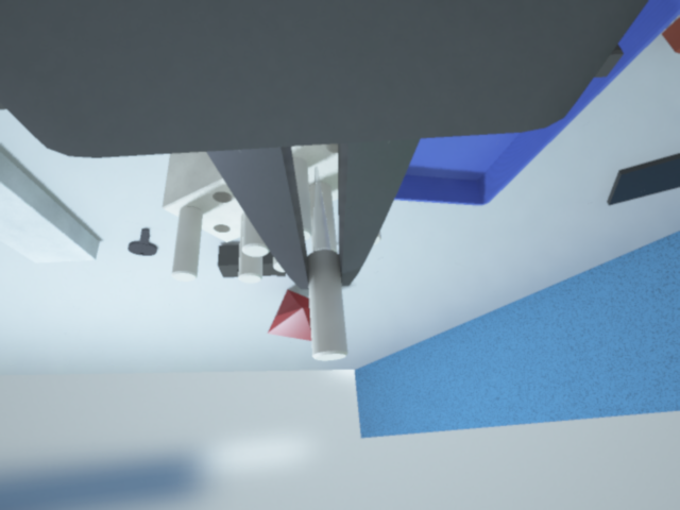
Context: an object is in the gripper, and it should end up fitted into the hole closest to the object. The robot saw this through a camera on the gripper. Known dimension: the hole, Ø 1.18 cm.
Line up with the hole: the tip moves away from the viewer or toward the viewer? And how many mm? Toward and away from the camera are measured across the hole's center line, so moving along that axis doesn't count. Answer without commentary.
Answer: Toward, 1.1 mm
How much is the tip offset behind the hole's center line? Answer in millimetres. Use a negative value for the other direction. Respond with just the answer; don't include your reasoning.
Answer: 1.1
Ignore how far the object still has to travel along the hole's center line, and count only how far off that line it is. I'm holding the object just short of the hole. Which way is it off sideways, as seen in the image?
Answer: Left.
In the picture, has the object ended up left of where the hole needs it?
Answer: Yes
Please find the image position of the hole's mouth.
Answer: (336, 145)
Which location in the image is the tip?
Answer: (316, 167)
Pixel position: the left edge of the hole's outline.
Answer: (325, 146)
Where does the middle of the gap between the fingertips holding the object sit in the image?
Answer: (324, 272)
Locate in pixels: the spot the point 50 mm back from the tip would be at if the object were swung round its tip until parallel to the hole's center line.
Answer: (322, 253)
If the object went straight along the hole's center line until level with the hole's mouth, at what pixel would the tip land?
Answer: (315, 148)
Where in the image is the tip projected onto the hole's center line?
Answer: (338, 163)
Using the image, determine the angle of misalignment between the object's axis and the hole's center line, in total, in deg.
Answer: 0.0°
